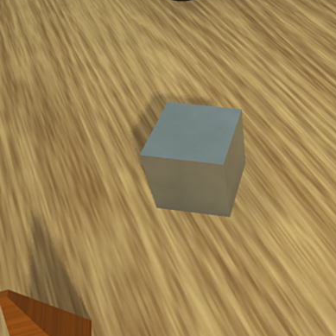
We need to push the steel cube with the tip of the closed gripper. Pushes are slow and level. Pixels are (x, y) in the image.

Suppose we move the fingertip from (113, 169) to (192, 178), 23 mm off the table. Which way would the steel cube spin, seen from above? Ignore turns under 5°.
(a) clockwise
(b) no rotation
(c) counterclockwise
c
